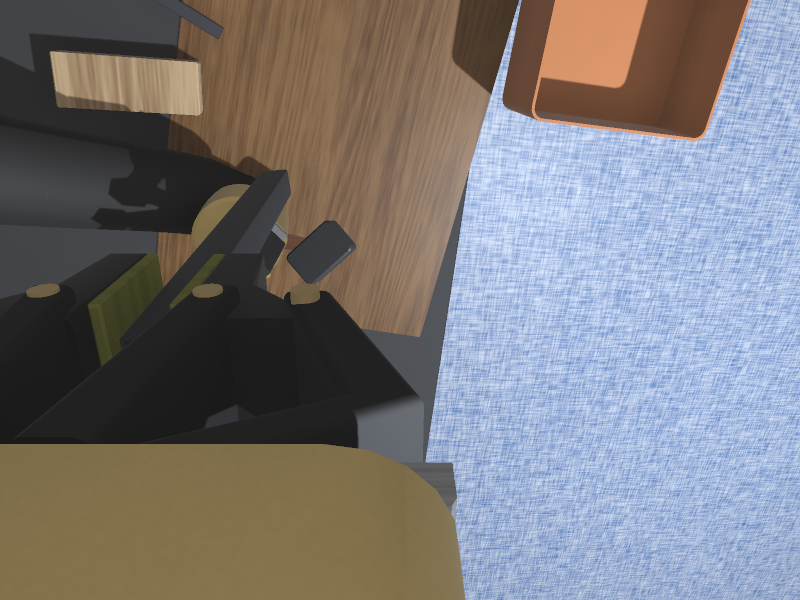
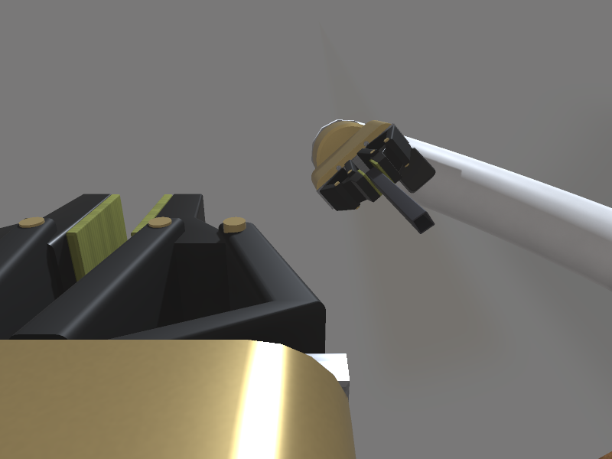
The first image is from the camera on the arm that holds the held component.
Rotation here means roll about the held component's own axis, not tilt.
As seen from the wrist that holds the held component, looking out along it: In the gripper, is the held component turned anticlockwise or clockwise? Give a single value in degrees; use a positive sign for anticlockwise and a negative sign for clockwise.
5
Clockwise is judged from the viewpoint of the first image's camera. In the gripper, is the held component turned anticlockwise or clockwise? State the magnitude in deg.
anticlockwise, 5°
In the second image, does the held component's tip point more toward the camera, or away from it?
toward
